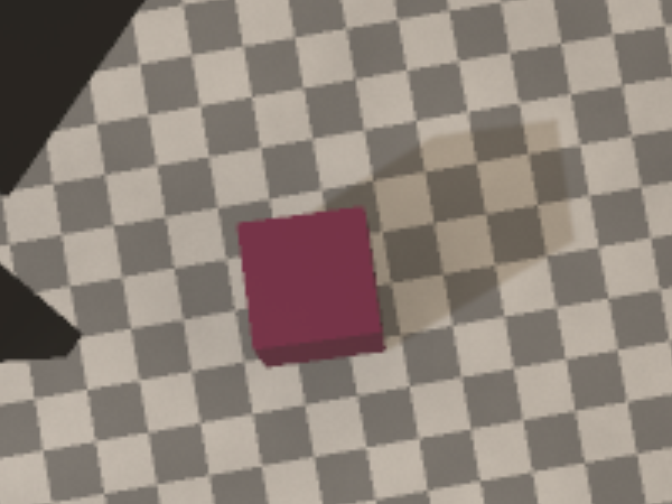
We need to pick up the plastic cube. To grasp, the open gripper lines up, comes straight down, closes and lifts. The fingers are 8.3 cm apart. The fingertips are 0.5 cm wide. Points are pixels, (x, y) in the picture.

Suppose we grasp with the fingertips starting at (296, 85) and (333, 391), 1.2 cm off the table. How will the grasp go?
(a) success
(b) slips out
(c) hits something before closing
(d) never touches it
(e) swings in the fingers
a
